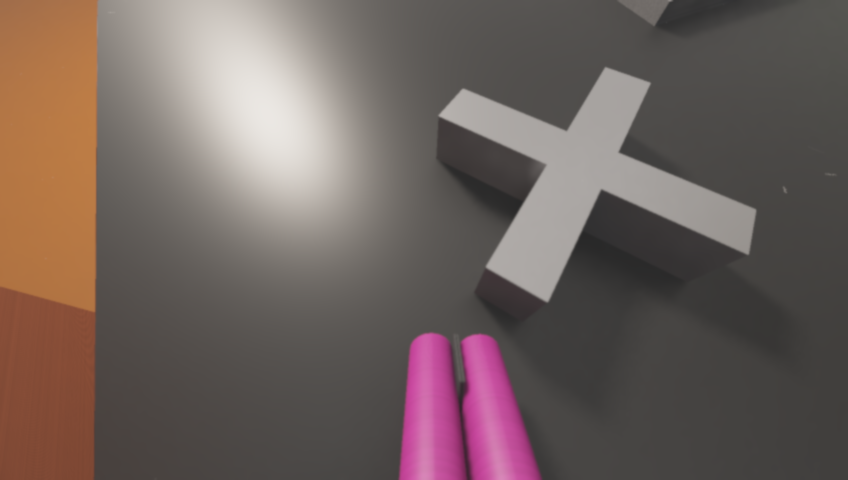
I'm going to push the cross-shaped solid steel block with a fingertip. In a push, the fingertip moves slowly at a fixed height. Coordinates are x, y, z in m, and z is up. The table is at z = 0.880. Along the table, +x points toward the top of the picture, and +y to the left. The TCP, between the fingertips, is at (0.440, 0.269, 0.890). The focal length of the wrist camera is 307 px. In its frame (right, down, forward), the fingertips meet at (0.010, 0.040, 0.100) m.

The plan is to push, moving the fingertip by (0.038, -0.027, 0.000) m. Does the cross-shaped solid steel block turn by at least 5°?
No.
